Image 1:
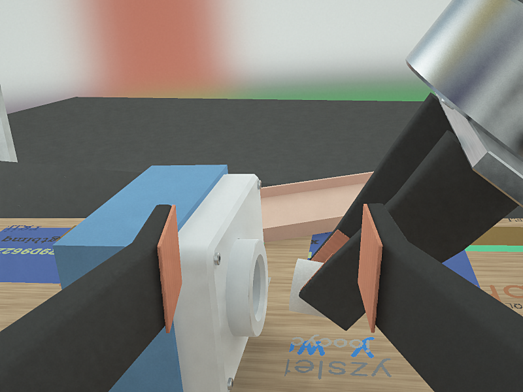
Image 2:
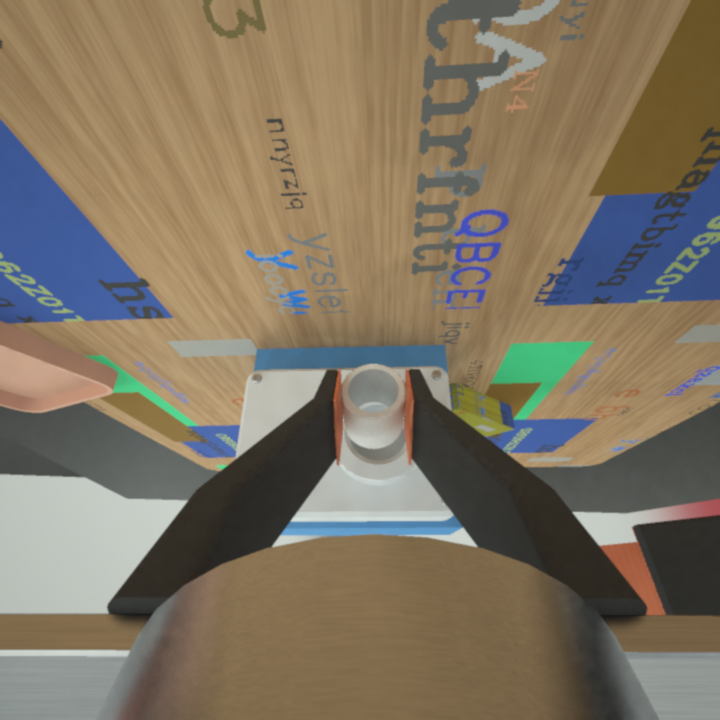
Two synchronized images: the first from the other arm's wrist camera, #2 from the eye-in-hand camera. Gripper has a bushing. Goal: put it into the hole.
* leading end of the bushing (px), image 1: (293, 284)
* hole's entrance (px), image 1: (259, 287)
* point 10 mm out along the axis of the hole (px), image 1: (283, 288)
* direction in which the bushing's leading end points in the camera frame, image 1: [-0.97, -0.16, 0.16]
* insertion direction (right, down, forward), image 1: [-0.98, 0.00, 0.19]
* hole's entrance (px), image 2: (378, 430)
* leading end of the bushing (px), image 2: (373, 421)
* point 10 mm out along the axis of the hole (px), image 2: (377, 422)
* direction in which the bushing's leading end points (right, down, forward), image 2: [0.01, 0.59, 0.81]
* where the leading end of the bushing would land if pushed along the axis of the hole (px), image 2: (374, 433)
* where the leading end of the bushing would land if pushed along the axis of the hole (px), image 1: (260, 283)
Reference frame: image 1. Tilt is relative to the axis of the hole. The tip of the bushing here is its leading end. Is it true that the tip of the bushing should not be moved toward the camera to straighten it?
Yes
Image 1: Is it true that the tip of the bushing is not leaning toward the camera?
No
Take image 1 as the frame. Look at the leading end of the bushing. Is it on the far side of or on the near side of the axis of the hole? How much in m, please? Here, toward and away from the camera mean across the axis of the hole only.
0.001 m to the far side
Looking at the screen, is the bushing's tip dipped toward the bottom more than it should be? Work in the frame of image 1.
No
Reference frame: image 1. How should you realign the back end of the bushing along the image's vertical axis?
Tilt it up
